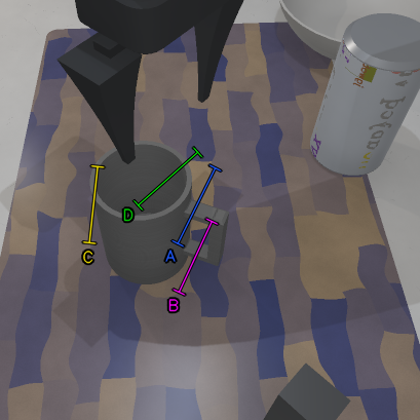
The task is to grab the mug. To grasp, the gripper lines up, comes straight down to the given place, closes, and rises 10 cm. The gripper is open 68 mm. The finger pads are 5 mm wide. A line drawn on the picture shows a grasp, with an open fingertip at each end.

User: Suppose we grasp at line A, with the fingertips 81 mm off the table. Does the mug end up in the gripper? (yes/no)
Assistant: no
